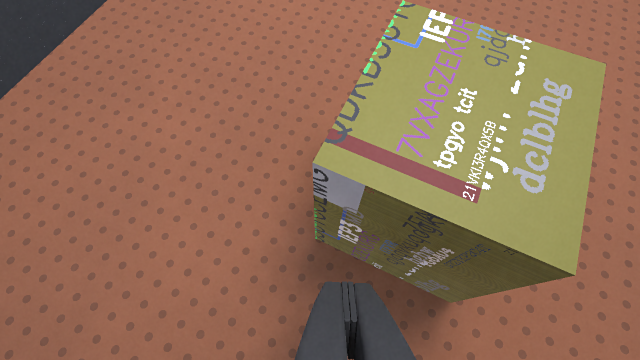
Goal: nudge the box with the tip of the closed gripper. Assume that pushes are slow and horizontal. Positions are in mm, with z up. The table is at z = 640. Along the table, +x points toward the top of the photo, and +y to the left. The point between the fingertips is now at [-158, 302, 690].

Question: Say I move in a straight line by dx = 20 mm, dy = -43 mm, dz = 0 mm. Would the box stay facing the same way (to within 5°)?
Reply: No

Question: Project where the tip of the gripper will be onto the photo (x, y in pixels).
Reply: [449, 247]

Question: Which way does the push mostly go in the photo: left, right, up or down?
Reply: right

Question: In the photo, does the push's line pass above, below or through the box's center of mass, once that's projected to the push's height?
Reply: Below it

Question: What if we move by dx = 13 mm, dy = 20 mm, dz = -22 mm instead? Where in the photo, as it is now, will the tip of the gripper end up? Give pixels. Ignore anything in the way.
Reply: [297, 273]
